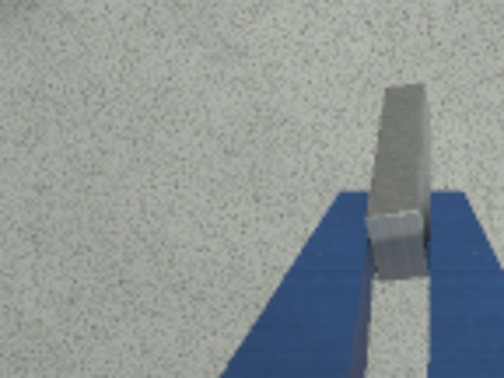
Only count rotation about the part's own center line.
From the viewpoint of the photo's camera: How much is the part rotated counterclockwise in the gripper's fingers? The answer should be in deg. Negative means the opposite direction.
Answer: +7.9
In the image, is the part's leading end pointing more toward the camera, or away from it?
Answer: away
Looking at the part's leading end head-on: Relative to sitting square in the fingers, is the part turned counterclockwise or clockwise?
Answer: clockwise
